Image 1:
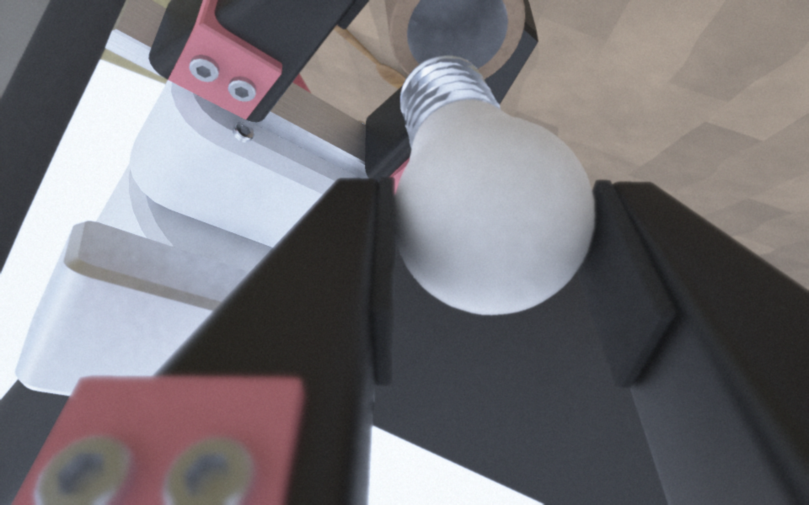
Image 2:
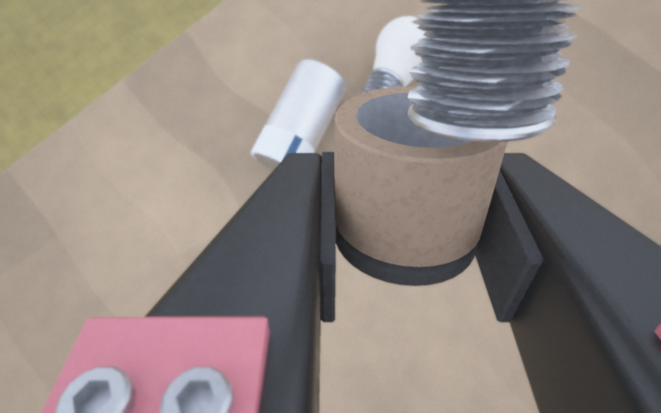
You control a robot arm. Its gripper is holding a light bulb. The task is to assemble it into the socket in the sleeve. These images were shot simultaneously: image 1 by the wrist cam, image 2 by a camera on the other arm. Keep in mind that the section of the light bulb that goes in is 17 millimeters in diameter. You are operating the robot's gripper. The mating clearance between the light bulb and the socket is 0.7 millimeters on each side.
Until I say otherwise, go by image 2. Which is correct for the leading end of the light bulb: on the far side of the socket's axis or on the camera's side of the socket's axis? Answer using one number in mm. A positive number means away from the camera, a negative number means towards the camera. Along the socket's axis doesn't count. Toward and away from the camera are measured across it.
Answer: -8.0
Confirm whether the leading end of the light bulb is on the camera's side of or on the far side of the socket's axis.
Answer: camera's side
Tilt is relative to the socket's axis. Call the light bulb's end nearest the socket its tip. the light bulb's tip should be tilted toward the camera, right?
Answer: no
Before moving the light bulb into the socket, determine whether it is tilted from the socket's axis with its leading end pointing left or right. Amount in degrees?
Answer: right, 3.9°
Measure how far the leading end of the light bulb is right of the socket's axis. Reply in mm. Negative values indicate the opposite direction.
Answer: 7.2
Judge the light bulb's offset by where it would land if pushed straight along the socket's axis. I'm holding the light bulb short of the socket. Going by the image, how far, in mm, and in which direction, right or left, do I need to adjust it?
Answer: 7.2 mm, left
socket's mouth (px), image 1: (457, 31)
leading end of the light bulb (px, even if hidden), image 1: (441, 94)
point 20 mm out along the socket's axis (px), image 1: (476, 100)
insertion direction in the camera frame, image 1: [-0.09, -0.80, 0.59]
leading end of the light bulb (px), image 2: (477, 119)
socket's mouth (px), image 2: (420, 116)
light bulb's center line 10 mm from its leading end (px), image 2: (490, 28)
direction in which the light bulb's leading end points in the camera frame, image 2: [0.03, 0.87, 0.49]
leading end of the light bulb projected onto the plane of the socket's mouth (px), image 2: (470, 149)
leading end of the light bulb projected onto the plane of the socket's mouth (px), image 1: (438, 82)
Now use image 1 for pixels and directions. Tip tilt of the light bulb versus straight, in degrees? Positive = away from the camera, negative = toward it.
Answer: +5.7°
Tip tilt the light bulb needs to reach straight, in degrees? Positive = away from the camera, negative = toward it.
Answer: -5.7°
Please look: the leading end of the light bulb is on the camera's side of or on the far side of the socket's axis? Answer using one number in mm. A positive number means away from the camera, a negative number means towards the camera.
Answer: 9.2
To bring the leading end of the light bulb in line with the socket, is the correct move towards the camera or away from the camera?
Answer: towards
